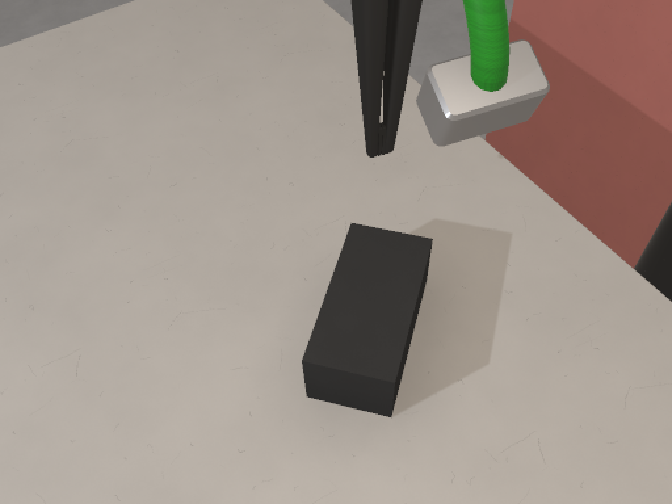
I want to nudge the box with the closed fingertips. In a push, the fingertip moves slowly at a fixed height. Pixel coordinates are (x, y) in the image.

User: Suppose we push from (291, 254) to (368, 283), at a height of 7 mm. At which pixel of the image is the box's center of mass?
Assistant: (370, 316)

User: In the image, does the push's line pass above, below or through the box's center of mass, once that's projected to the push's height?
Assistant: Above it

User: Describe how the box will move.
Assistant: It slides, and turns clockwise by about 20° (seen from above).
